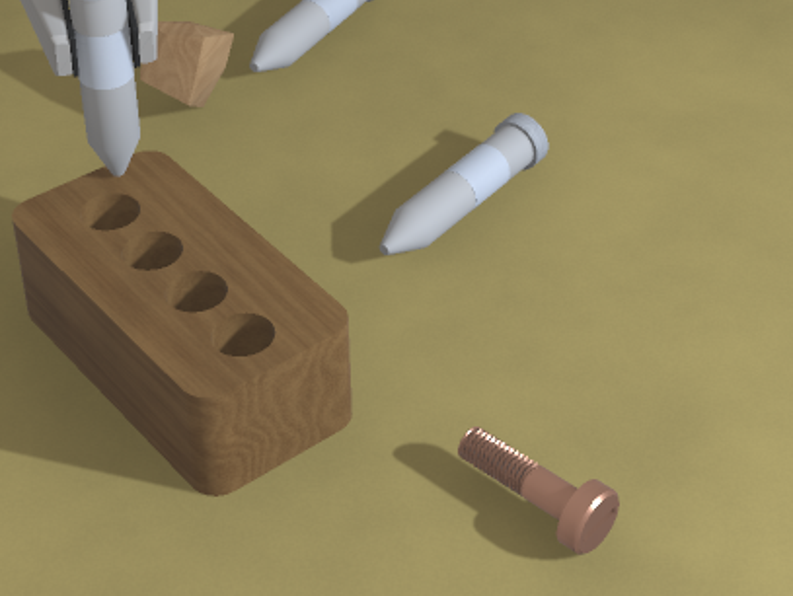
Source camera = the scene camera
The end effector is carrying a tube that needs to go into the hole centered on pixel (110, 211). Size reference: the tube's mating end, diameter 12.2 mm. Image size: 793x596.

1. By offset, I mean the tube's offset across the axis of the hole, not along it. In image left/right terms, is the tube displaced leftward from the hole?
No
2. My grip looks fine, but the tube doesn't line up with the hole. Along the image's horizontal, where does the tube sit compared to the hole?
To the right of it.
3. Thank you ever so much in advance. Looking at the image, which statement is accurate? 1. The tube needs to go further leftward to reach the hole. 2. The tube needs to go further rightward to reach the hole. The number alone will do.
1
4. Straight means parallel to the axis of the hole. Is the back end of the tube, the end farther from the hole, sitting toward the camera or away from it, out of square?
Toward the camera
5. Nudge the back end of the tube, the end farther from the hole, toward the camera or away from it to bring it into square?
Away from it
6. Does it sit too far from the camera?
Yes.
